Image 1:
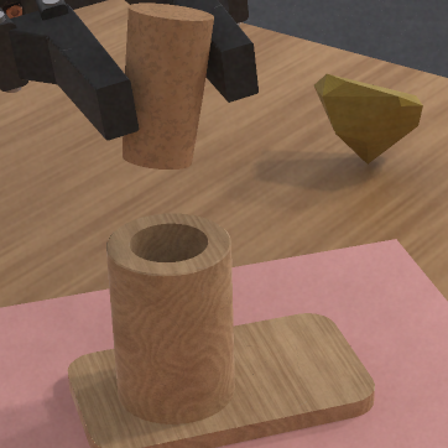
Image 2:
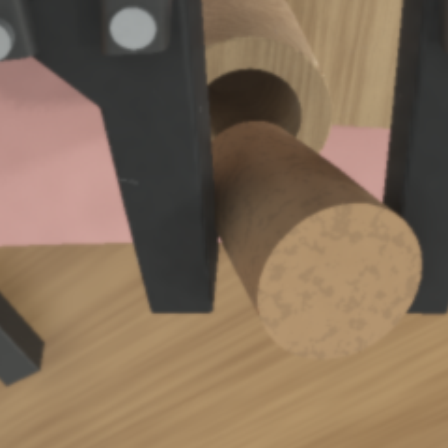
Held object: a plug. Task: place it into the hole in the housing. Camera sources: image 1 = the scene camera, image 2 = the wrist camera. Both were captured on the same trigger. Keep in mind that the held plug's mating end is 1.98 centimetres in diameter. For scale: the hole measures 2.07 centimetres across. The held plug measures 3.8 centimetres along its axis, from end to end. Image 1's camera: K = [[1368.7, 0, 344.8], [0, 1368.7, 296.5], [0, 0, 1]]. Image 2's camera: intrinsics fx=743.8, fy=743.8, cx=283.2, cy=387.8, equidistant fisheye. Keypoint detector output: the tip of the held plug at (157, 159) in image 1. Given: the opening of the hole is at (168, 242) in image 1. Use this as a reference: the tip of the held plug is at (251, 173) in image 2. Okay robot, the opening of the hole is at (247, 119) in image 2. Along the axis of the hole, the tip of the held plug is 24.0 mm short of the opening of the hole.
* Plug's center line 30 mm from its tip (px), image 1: (168, 42)
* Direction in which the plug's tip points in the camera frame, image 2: [-0.32, -0.58, 0.75]
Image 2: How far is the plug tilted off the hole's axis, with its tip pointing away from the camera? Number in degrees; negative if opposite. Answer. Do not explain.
5.6
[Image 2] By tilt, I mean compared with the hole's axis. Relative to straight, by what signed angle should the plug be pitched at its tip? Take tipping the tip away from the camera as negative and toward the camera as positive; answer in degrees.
+5.6°
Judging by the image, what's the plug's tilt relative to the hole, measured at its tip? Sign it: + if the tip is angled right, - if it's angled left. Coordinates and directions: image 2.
-12.4°
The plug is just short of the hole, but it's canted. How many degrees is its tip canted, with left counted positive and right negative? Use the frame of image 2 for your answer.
+12.4°
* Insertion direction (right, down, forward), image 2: [-0.13, -0.71, 0.69]
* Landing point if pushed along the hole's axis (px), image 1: (161, 241)
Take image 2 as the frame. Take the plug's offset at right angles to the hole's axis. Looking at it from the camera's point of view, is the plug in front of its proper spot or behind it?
front
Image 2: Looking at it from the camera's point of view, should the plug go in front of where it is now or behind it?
behind
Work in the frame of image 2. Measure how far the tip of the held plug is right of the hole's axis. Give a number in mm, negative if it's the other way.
-1.2
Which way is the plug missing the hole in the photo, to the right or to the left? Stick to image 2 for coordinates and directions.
It's missing it to the left.
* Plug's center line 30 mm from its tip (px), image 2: (319, 256)
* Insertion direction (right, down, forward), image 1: [-0.02, 0.85, 0.53]
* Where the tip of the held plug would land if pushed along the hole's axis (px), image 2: (239, 112)
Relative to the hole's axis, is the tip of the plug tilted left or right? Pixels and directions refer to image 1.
Left
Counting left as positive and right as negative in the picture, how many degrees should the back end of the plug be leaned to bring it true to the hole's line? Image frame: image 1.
8.3°
